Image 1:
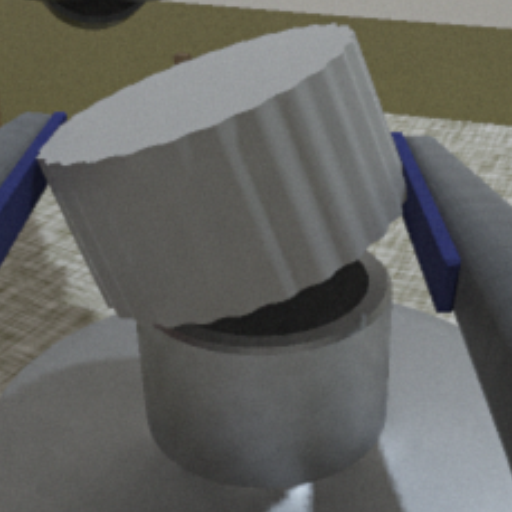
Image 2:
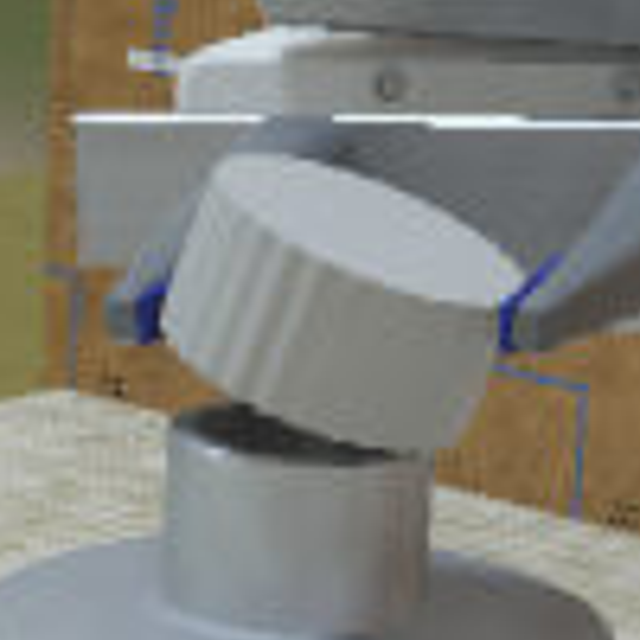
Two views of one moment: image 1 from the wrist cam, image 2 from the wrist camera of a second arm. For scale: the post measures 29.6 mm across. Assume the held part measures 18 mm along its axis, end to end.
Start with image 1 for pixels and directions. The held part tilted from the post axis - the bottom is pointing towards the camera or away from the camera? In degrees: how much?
Towards, 3°
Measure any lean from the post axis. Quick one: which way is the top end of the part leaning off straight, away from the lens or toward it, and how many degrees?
Away from the lens, 3°
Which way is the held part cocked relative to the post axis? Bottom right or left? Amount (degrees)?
Right, 20°
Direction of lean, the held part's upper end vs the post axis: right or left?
Left
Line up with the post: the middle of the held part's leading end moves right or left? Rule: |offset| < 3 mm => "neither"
neither
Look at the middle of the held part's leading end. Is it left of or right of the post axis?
Left
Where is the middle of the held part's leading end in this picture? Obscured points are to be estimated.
[253, 233]
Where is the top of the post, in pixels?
[262, 278]
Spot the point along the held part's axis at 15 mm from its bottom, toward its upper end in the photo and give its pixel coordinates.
[202, 112]
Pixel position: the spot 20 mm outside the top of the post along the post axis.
[258, 114]
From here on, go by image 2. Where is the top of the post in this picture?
[301, 427]
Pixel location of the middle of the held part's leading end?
[313, 371]
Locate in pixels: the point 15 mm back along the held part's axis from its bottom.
[362, 250]
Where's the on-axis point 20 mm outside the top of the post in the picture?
[308, 248]
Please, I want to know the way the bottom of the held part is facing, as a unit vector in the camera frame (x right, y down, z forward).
[-0.36, 0.86, 0.35]
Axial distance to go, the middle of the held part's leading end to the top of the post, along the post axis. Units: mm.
6.2 mm
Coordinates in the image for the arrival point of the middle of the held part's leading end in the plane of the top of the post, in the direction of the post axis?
[310, 426]
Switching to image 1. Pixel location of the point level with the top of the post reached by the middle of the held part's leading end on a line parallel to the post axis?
[254, 282]
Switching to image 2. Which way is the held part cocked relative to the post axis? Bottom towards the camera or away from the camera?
Away
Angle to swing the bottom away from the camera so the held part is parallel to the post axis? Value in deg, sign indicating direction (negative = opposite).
-8
